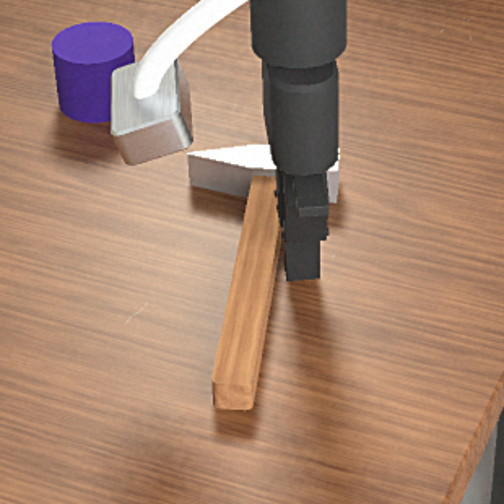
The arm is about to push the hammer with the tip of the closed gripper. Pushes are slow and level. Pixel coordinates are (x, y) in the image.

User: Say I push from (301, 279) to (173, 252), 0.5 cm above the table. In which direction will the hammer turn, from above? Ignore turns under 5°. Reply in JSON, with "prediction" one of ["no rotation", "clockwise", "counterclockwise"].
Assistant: {"prediction": "clockwise"}
